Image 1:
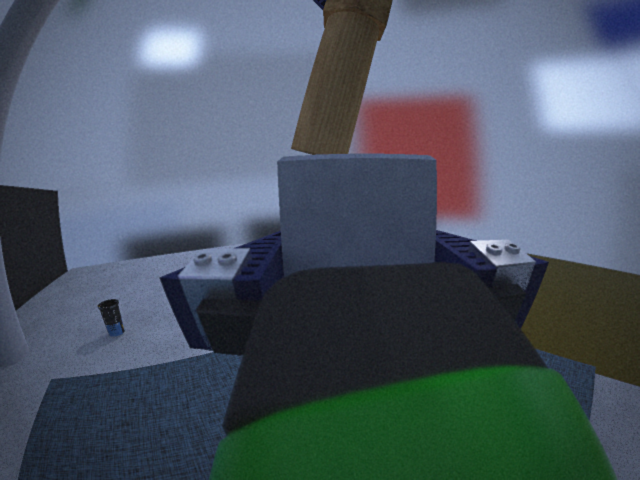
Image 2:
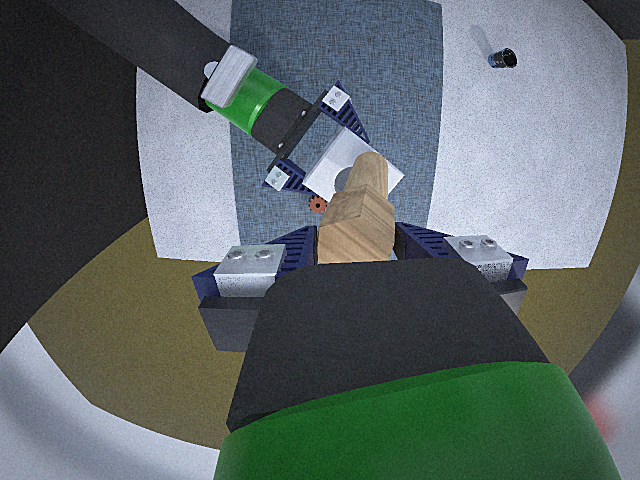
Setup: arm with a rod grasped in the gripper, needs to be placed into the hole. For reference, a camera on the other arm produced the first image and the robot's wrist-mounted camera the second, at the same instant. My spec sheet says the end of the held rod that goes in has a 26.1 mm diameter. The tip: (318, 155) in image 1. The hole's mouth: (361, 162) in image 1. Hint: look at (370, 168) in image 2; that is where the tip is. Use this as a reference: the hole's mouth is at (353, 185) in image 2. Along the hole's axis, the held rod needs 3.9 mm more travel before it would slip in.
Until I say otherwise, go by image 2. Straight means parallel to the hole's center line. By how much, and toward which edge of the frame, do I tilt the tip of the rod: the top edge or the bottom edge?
10° toward the bottom edge

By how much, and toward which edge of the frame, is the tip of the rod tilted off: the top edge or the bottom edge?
10° toward the top edge

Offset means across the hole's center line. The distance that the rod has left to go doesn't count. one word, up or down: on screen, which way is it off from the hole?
up

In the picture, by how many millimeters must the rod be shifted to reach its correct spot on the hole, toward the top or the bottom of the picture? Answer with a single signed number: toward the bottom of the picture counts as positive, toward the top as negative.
+15 mm
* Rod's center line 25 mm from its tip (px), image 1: (331, 104)
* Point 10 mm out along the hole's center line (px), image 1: (360, 140)
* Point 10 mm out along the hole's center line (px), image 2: (354, 188)
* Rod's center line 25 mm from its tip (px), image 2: (368, 180)
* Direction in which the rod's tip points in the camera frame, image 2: [0.24, -0.58, 0.78]
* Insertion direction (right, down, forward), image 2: [0.02, -0.43, 0.90]
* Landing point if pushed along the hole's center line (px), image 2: (369, 167)
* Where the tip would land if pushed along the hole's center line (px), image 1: (318, 163)

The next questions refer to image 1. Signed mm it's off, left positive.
19 mm

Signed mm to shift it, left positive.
-19 mm
